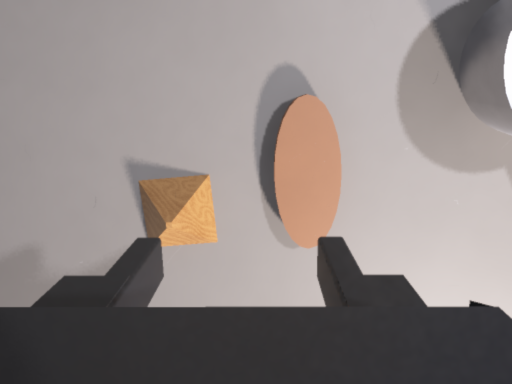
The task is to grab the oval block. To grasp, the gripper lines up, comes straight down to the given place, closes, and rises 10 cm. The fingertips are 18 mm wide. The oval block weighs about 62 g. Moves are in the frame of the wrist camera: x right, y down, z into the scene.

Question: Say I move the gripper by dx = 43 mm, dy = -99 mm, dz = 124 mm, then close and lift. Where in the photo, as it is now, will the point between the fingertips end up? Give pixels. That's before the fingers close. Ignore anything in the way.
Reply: (307, 89)

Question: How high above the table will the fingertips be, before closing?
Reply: 5 mm

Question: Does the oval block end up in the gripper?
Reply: No.

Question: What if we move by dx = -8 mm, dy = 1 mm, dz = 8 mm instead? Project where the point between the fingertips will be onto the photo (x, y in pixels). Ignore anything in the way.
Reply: (222, 254)

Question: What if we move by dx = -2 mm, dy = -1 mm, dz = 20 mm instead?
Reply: (236, 246)

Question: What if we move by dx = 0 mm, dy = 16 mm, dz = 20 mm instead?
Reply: (241, 284)

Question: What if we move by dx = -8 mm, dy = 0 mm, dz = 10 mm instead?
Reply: (222, 252)
